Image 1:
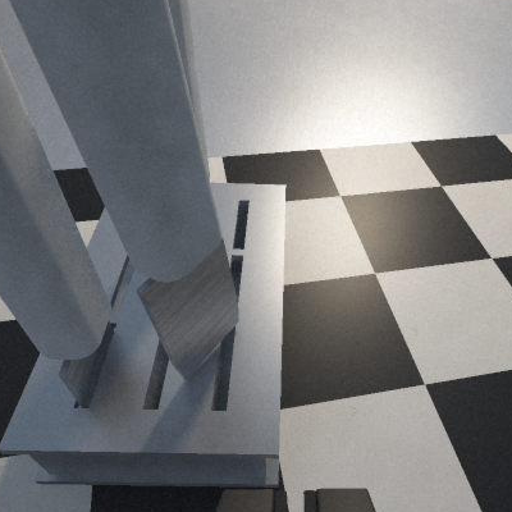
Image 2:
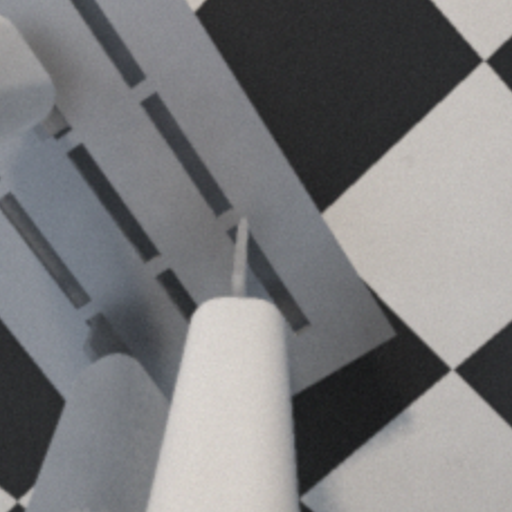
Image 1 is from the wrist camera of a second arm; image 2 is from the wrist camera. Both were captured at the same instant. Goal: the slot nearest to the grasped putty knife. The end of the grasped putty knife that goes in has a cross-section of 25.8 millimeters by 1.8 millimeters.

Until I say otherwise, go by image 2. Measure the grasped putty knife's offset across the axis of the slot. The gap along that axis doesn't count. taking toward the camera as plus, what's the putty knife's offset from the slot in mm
+3 mm
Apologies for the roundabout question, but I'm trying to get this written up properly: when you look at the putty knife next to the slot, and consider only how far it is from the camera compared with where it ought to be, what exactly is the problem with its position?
It's too close to the camera
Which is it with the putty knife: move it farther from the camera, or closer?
Move it farther from the camera, 3 mm.
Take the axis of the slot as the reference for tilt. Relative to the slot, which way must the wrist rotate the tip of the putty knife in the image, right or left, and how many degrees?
Left, 5 degrees
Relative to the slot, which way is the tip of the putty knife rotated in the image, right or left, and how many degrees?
Right, 5 degrees
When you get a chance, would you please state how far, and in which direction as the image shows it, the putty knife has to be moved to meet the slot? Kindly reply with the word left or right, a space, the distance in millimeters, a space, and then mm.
right 5 mm
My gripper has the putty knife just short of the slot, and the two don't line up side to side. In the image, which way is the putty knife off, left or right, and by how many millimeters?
Left, 5 mm
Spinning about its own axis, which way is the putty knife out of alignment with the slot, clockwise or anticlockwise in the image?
It's out clockwise.
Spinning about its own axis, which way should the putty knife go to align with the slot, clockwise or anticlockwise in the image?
It should go anticlockwise.
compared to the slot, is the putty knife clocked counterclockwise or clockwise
clockwise
